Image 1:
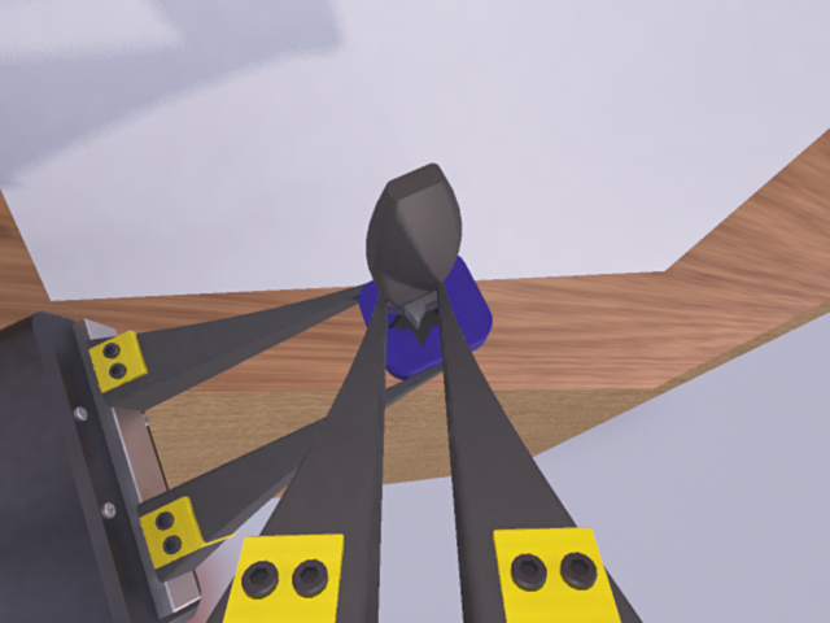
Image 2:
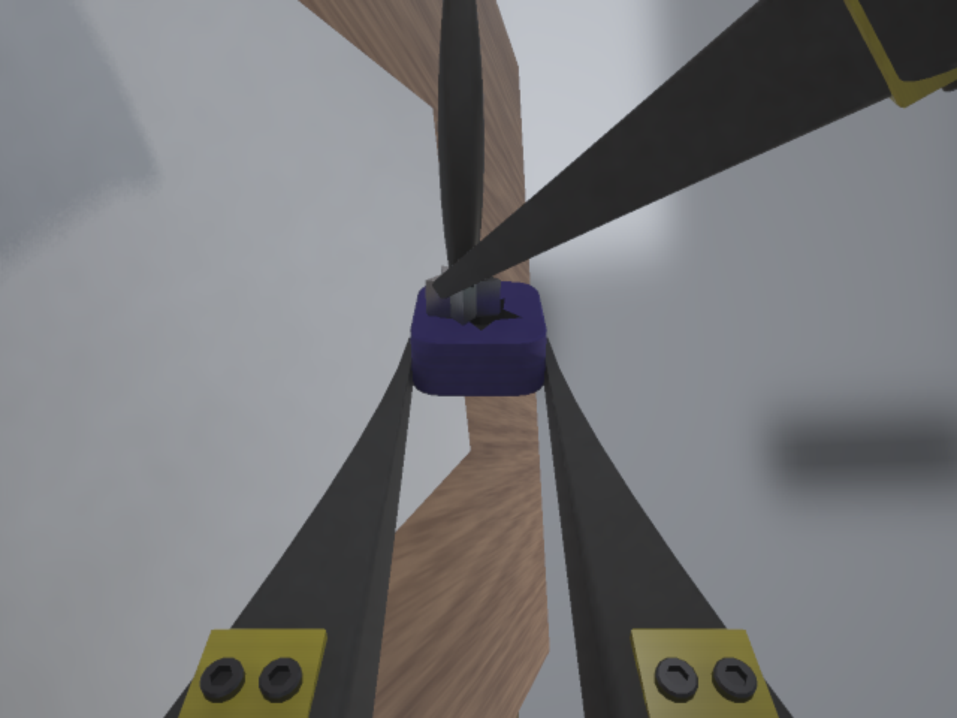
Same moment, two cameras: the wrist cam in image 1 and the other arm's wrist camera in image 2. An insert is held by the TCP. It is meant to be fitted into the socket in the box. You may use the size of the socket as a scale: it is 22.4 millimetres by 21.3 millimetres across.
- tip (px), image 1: (412, 301)
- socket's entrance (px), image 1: (418, 314)
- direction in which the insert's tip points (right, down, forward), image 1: [-0.01, 0.29, 0.96]
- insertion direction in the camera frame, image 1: [0.00, 0.29, 0.96]
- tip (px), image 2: (463, 311)
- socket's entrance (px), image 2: (481, 312)
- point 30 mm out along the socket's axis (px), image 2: (481, 202)
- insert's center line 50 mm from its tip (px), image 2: (460, 116)
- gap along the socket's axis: 0 mm
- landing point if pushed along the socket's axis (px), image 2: (463, 312)
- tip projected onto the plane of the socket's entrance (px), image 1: (412, 301)
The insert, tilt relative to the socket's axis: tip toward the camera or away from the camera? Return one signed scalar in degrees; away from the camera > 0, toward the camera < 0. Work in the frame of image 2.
-1
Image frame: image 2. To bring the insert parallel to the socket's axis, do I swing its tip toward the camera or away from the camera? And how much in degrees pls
away, 1°
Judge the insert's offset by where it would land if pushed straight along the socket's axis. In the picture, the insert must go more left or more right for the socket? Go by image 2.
More right
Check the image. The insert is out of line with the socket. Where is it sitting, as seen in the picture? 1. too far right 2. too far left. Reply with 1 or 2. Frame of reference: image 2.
2
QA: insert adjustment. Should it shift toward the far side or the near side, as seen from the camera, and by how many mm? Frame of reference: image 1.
Near side, 4 mm
